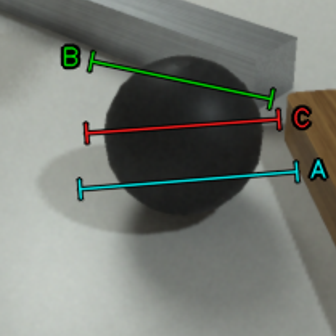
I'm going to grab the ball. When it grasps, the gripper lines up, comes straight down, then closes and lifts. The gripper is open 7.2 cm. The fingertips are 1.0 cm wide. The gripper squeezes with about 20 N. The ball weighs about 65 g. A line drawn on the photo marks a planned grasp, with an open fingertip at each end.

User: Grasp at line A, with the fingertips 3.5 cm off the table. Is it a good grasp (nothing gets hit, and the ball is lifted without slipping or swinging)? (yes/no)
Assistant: no
